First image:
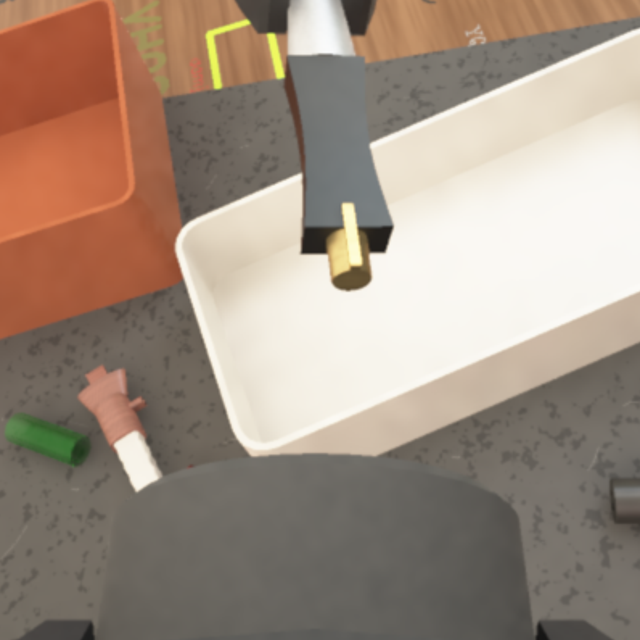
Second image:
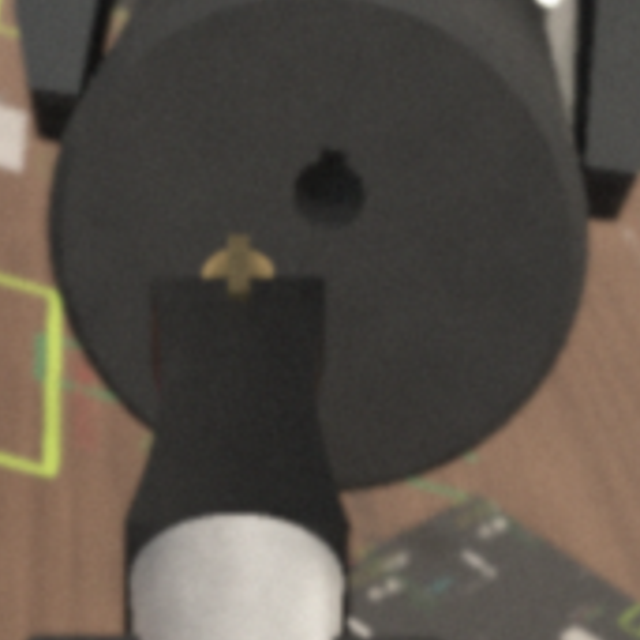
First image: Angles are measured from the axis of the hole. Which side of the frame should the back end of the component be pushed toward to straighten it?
Right
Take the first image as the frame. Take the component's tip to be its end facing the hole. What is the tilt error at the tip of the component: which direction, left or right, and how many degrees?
Right, 5°
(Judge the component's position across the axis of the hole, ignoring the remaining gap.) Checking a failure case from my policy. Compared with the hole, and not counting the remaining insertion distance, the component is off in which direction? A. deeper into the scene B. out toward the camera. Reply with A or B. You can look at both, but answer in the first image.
B
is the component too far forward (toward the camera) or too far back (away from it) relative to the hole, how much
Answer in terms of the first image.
too far forward, 2.6 mm
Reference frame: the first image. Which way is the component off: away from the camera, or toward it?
toward
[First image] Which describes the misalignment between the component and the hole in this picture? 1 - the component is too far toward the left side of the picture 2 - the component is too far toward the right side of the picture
2
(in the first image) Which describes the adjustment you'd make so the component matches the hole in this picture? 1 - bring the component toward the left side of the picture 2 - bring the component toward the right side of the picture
1
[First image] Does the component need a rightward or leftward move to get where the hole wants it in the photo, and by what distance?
Leftward, 4.9 mm
